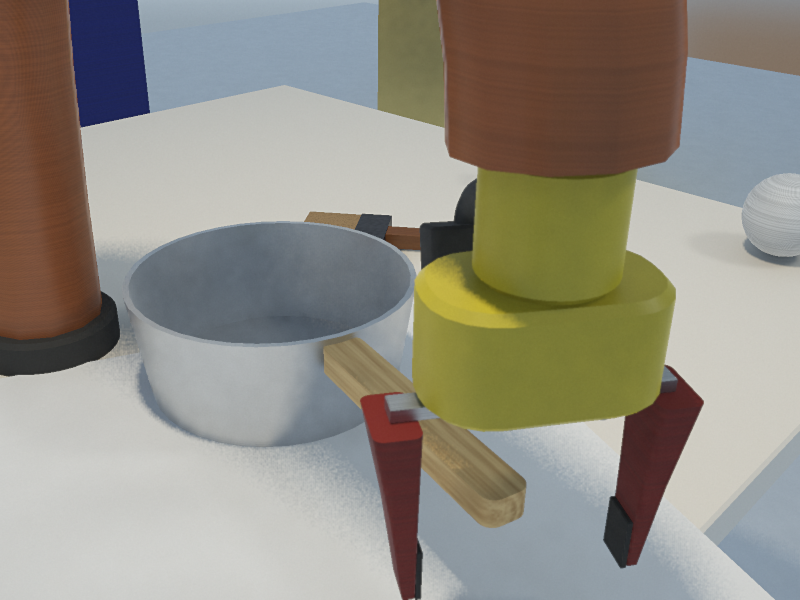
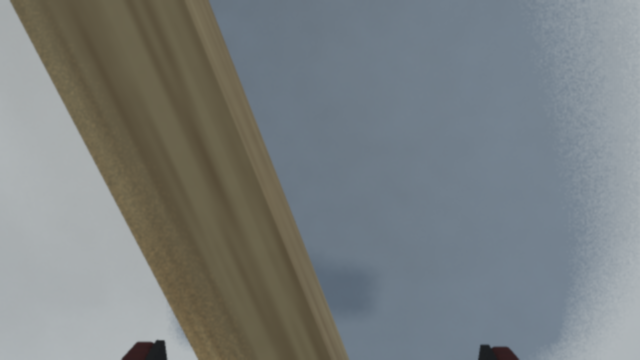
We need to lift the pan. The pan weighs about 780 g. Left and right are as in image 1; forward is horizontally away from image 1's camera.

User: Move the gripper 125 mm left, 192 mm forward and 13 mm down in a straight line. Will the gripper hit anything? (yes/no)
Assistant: yes
